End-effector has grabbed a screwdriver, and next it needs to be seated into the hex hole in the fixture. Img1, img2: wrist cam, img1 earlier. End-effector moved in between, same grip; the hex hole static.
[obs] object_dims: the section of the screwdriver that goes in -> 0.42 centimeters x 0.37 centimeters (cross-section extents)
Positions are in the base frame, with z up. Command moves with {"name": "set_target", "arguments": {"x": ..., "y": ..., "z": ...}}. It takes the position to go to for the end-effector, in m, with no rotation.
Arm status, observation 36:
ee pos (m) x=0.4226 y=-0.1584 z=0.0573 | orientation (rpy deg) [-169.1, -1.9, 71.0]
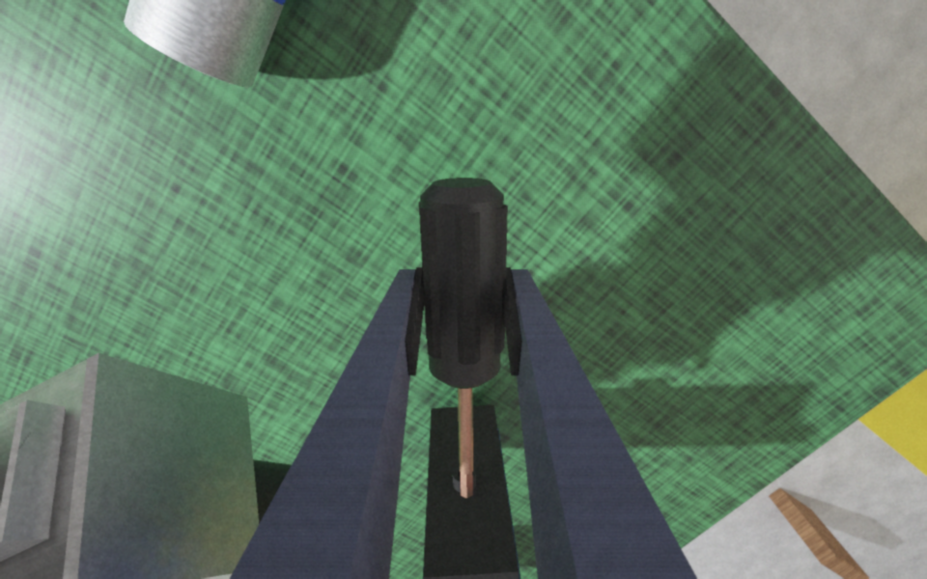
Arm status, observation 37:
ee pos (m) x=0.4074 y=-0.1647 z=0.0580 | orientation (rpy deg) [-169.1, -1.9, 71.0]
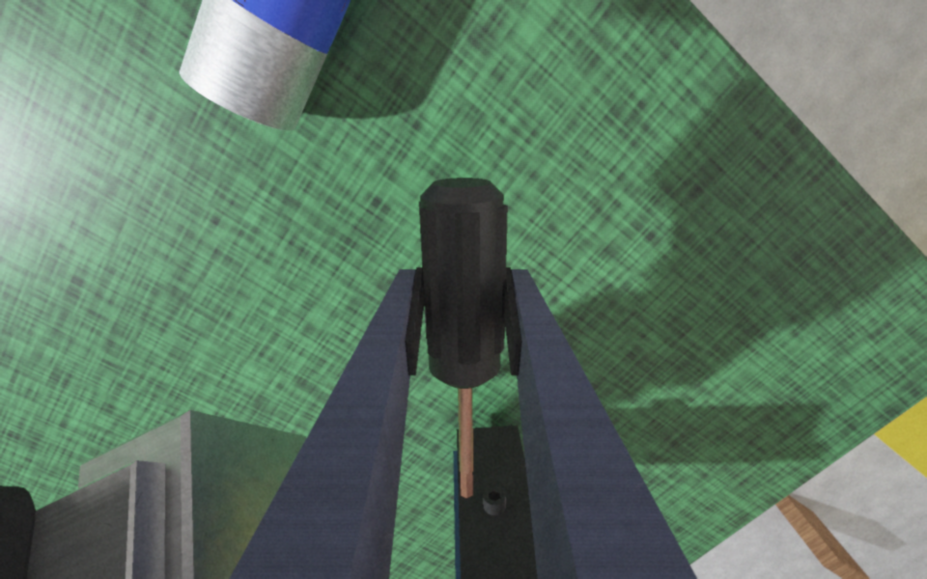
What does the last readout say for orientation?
[-169.1, -1.9, 71.0]
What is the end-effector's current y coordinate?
-0.1647 m
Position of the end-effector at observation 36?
x=0.4226 y=-0.1584 z=0.0573
